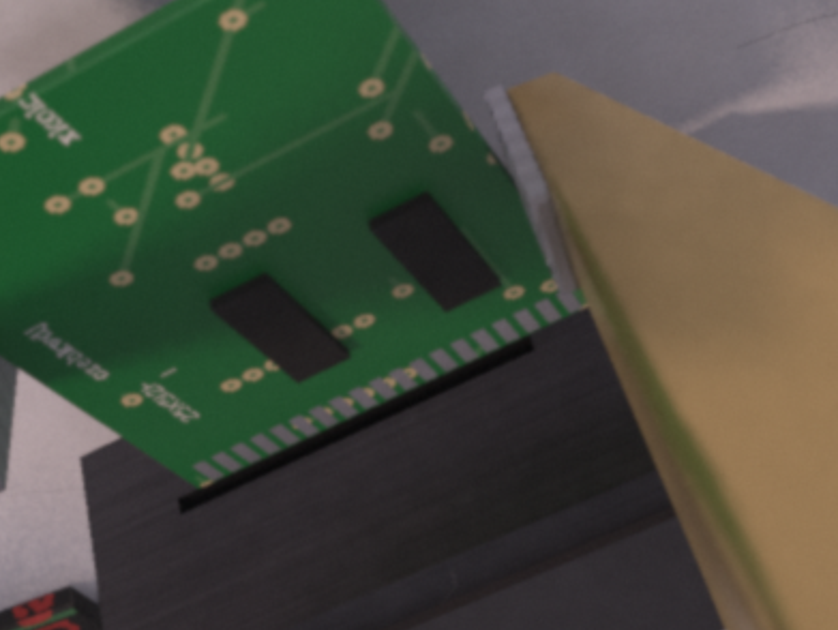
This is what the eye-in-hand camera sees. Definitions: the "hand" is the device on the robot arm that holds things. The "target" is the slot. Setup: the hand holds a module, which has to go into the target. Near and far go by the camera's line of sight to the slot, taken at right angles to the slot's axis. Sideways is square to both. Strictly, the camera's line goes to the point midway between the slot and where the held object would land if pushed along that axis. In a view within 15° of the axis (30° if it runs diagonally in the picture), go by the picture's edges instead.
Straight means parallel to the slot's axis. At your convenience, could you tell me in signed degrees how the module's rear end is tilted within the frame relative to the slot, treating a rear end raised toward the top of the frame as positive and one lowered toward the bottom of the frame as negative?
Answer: +2°

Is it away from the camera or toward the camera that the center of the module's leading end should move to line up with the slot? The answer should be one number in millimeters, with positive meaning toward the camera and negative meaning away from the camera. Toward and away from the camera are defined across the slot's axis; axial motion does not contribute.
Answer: -10.0

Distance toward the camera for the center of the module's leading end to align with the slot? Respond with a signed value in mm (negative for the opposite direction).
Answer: -10.0

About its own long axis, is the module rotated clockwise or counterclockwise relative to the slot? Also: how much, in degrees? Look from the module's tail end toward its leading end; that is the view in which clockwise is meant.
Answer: counterclockwise, 1°
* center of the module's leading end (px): [390, 391]
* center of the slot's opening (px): [349, 427]
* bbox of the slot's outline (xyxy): [177, 334, 535, 515]
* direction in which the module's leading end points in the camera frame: [0.44, 0.47, 0.76]
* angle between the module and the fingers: 71°
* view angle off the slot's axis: 35°
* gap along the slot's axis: 12.9 mm
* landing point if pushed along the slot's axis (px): [449, 439]
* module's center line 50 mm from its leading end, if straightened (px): [44, 110]
